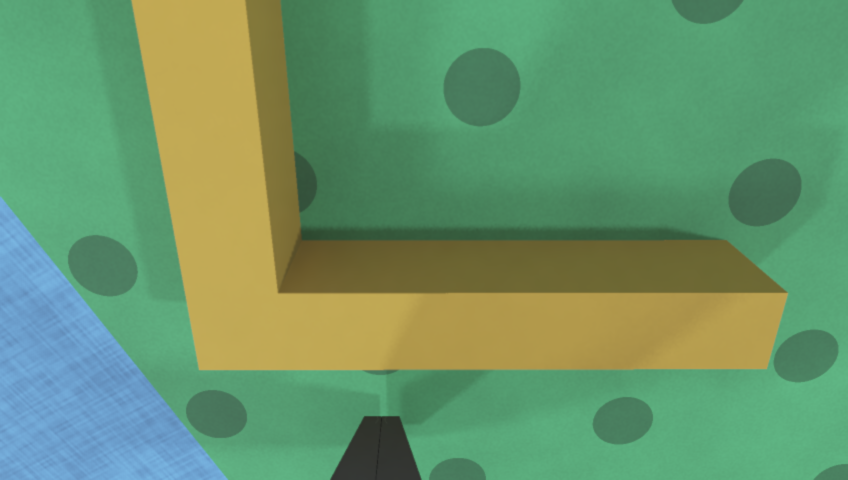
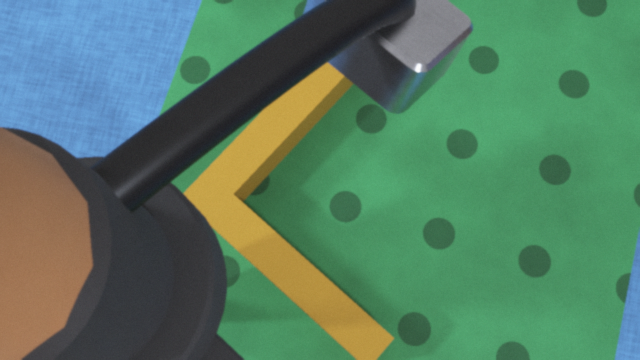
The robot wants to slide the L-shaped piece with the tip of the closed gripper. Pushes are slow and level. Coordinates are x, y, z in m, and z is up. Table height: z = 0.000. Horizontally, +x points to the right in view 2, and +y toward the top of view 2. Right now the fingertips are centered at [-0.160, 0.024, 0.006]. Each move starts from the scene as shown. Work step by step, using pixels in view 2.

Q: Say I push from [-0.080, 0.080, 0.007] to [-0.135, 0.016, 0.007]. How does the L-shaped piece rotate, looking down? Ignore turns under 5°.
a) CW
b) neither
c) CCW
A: Center of mass: [288, 197]
Path: [352, 191] to [240, 324]
Looking along the push, its line passes 0.022 m left of the center of mass.
Pushing on the left turns it clockwise.
Answer: a

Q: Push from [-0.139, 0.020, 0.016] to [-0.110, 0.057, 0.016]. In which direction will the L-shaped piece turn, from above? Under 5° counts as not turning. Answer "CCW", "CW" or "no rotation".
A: Center of mass: [288, 197]
Path: [228, 314] to [291, 235]
Looking along the push, its line passes 0.013 m right of the center of mass.
Pushing on the right turns it counterclockwise.
Answer: CCW

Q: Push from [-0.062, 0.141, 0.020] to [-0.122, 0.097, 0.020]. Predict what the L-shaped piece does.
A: Center of mass: [288, 197]
Path: [388, 67] to [267, 153]
Looking along the push, its line passes 0.022 m right of the center of mass.
Pushing on the right turns it counterclockwise.
Answer: It slides, and turns counterclockwise by about 10° (seen from above).

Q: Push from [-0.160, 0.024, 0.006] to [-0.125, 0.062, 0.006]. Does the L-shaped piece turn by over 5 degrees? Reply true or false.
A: Center of mass: [288, 197]
Path: [189, 307] to [262, 228]
The line of the push goes through the center of mass.
That leaves almost no lever to turn it.
Answer: false

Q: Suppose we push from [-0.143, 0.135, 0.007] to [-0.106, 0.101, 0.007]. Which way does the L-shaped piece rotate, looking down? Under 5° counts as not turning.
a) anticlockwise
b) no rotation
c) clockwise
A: Center of mass: [288, 197]
Path: [230, 88] to [301, 153]
Looking along the push, its line passes 0.022 m left of the center of mass.
Pushing on the left turns it clockwise.
Answer: c
